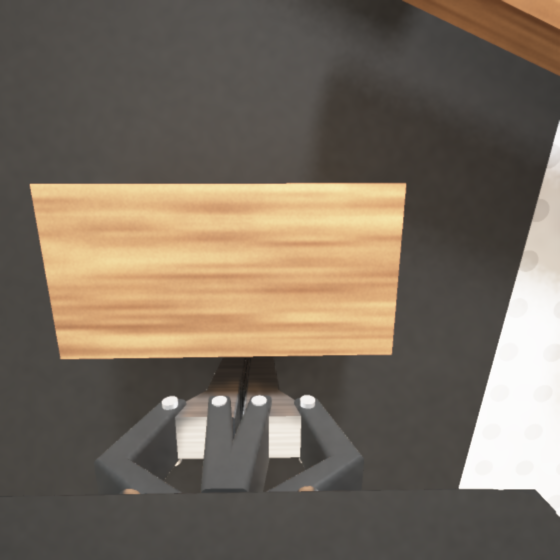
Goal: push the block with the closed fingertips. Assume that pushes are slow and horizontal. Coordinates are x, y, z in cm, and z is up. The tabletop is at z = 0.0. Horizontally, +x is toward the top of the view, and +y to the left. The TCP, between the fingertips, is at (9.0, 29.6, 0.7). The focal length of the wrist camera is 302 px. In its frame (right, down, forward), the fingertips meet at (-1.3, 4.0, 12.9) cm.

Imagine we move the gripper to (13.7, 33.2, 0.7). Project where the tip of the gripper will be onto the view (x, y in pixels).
(151, 263)

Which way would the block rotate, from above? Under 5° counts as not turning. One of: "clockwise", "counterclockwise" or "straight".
clockwise

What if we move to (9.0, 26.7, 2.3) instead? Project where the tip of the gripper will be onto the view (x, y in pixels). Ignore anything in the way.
(322, 394)

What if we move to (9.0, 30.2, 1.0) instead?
(232, 377)

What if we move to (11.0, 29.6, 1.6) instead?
(245, 337)
